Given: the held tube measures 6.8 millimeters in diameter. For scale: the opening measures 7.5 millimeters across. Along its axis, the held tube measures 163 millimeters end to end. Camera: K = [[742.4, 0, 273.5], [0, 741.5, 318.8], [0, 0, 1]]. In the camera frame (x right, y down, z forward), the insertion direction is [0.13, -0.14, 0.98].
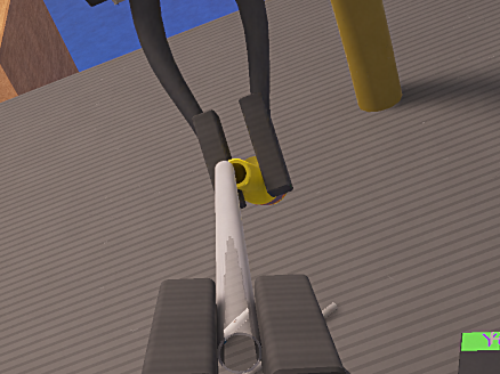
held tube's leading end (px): [224, 170]
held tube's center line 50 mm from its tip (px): [226, 199]
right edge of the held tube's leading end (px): [234, 170]
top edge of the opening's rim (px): [236, 162]
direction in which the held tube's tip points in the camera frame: [-0.08, -0.36, 0.93]
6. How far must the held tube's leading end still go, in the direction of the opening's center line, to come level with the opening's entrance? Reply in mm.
Hard to tell when looking along the axis: roughly 0 to 7 mm. A look from the side would settle it.
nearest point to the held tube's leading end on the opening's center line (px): [234, 172]
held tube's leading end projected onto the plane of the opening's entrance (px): [226, 170]
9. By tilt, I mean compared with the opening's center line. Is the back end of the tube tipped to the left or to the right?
right
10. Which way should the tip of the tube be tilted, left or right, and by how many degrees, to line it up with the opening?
Right, 11.7 degrees
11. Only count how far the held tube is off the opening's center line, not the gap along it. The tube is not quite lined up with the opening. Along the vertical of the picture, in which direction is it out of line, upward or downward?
Upward
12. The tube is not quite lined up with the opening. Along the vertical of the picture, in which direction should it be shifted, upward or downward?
Downward
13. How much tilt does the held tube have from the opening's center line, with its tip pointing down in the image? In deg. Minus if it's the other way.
-13.0
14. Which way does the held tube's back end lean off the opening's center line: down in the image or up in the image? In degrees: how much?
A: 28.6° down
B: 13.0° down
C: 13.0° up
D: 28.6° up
B
